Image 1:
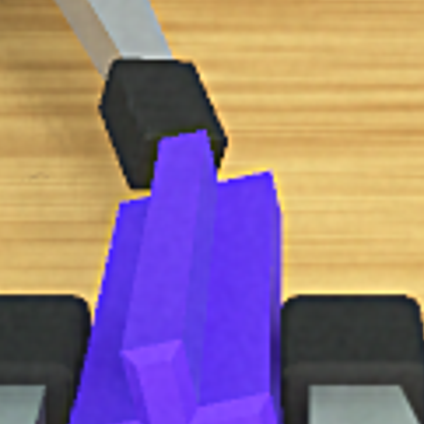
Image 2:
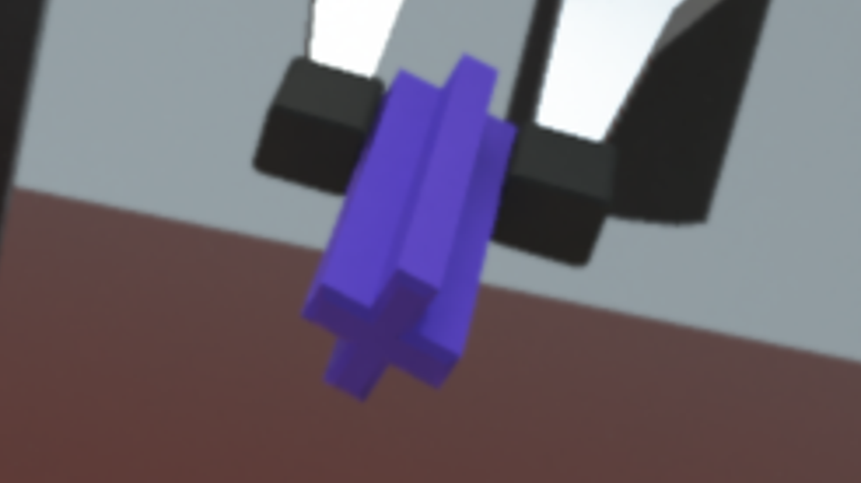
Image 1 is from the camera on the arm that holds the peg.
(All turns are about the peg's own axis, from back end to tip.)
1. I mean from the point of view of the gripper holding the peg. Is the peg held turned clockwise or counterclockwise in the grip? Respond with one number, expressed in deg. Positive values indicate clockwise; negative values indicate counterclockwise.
-12
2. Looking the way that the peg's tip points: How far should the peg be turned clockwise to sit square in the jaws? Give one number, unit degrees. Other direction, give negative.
12
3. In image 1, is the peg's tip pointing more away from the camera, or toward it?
Away
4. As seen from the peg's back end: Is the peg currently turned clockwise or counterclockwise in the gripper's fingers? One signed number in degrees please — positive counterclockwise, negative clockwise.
12
